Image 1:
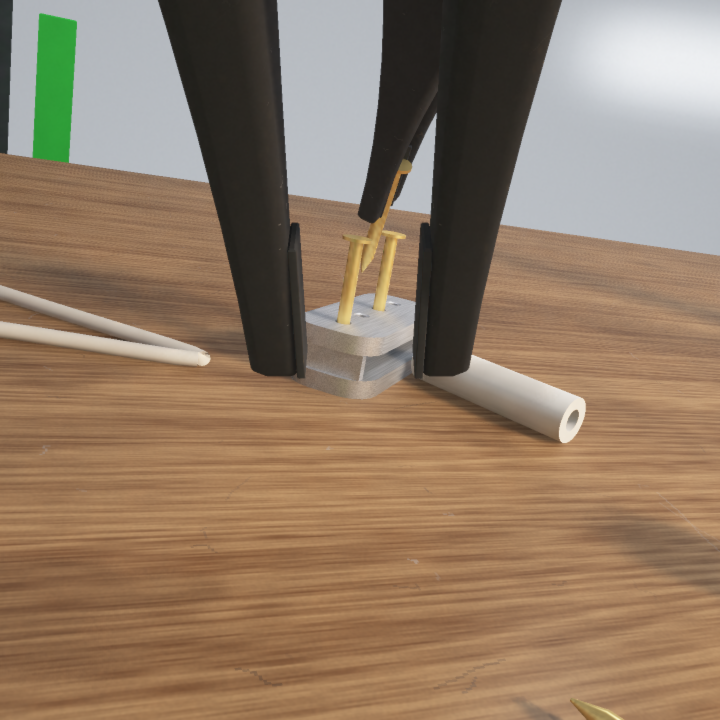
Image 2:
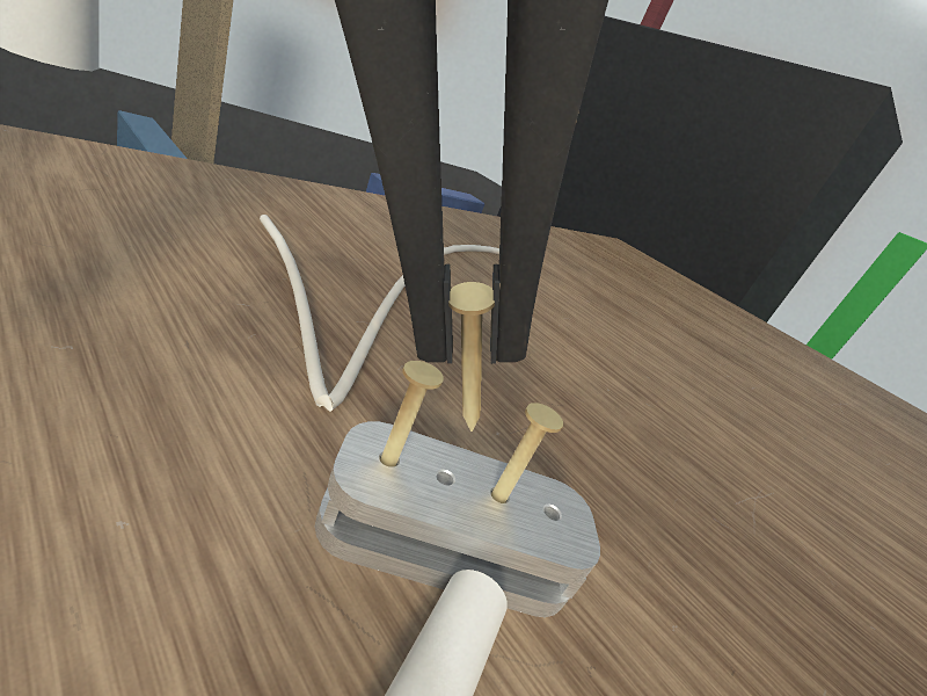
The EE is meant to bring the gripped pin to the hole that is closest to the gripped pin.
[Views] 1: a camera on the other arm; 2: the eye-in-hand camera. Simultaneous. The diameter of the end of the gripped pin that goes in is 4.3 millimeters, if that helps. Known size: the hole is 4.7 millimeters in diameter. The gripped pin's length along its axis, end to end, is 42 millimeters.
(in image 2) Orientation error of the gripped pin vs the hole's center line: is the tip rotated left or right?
Right

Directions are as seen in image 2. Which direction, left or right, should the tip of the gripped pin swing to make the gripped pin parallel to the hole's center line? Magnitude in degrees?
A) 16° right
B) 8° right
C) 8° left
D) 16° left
D

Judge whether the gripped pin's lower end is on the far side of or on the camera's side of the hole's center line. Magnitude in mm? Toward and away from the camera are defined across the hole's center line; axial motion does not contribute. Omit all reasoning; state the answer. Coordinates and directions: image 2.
4 mm to the far side

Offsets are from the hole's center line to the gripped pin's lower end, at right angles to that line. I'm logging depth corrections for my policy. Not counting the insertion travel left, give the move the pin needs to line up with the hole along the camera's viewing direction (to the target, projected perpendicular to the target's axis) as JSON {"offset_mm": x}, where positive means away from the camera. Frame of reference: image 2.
{"offset_mm": -4}

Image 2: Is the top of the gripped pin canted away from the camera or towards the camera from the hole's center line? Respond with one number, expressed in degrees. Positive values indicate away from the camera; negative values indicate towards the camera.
-20

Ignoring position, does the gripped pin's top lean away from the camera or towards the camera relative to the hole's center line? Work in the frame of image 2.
Towards
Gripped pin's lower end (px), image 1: (362, 271)
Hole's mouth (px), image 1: (361, 315)
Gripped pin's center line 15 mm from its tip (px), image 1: (373, 235)
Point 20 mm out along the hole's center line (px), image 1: (372, 257)
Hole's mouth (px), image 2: (445, 477)
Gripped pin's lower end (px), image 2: (471, 430)
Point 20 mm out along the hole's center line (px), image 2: (473, 419)
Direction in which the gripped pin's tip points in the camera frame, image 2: [0.00, 0.73, 0.68]
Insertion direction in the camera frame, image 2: [-0.36, 0.82, 0.45]
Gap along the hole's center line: 14 mm
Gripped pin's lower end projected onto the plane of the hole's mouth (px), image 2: (452, 470)
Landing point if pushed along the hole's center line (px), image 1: (354, 312)

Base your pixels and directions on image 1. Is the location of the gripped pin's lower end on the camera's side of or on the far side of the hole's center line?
Far side

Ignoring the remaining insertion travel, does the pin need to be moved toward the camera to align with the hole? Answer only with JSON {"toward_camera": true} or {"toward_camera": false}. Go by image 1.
{"toward_camera": true}
